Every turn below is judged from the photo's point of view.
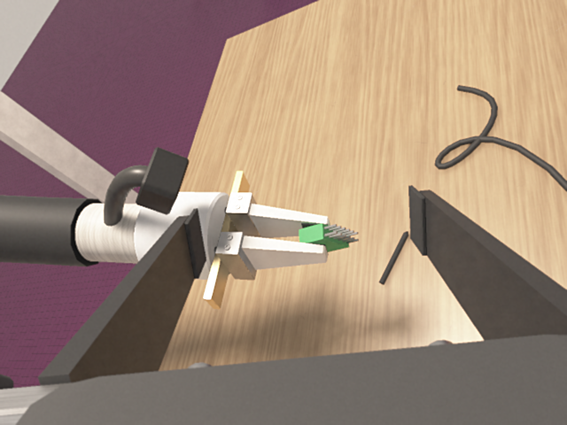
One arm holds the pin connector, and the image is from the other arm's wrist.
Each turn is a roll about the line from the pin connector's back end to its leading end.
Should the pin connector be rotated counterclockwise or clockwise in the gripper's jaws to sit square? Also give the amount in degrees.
clockwise, 15°

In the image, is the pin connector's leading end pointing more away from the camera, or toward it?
toward

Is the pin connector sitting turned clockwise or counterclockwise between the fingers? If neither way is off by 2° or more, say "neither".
counterclockwise
